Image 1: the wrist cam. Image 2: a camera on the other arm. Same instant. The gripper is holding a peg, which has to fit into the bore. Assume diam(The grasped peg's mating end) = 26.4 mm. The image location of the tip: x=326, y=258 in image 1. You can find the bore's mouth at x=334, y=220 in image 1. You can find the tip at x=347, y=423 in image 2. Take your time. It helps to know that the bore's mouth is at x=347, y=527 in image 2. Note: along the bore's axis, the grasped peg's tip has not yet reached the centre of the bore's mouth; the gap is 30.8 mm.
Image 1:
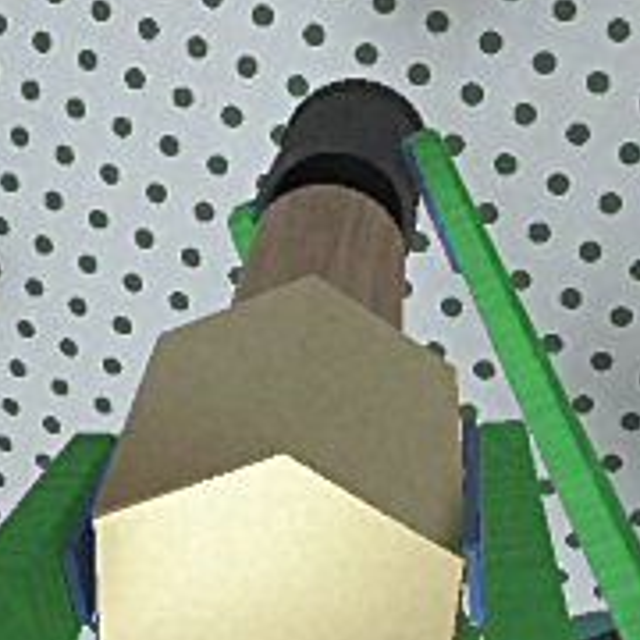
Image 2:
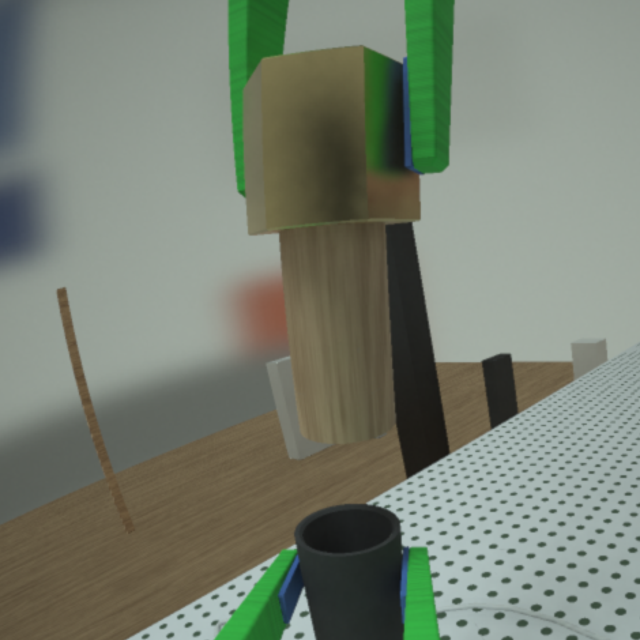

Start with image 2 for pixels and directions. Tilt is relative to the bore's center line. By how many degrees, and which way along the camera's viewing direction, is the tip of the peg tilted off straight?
5° away from the camera
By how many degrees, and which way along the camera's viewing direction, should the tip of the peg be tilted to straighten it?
5° toward the camera
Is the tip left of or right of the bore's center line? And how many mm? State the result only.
right, 3 mm
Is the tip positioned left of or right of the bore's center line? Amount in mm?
right, 3 mm
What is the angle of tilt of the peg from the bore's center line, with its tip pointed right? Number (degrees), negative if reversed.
1
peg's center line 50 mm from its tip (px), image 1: x=302, y=413
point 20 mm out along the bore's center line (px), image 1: x=323, y=255
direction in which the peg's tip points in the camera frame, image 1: [-0.09, -0.30, 0.95]
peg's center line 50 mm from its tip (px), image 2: x=332, y=236
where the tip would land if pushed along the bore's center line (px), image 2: x=357, y=523
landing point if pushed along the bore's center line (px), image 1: x=343, y=204
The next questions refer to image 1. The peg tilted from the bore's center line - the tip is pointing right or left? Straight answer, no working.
left
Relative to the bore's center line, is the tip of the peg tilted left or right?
left
